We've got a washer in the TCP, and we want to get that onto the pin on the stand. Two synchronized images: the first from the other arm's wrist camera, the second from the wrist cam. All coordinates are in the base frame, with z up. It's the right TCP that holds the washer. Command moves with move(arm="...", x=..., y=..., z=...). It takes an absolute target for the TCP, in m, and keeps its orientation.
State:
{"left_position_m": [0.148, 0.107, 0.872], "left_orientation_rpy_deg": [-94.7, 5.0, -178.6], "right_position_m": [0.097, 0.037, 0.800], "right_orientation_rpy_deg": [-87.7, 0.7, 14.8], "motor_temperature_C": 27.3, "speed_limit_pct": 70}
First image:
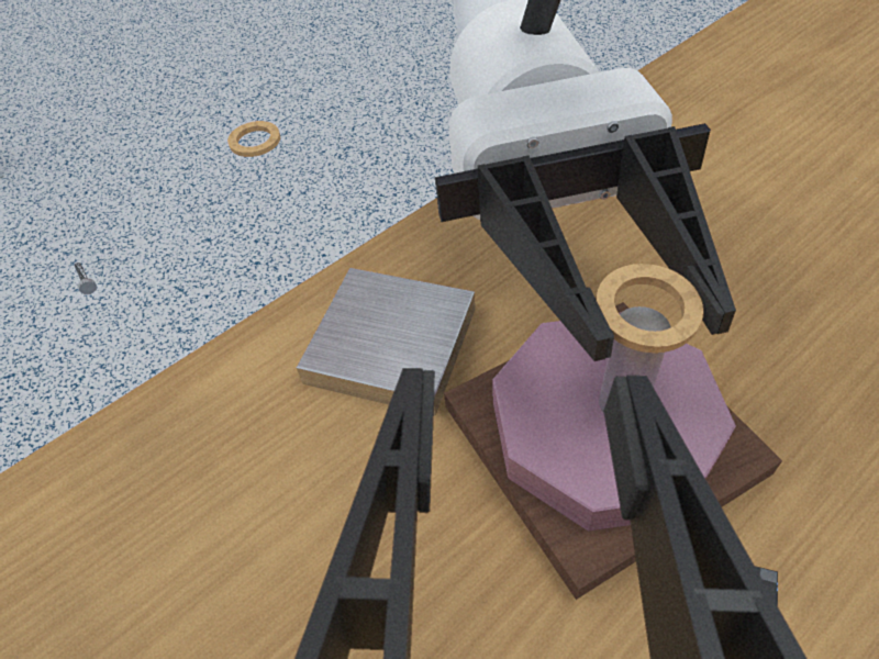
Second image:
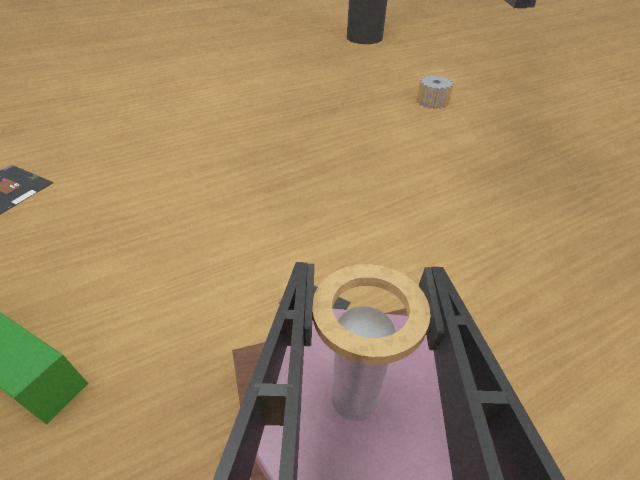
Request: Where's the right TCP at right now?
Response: [0.097, 0.037, 0.800]

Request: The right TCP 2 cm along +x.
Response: move(arm="right", x=0.117, y=0.037, z=0.800)
